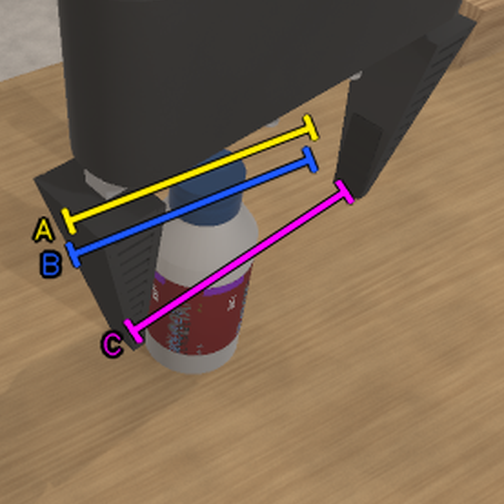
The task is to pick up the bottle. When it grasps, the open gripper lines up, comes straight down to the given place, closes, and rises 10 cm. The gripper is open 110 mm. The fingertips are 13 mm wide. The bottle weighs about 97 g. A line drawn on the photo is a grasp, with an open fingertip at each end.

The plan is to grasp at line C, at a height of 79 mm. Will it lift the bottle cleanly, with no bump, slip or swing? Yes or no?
No
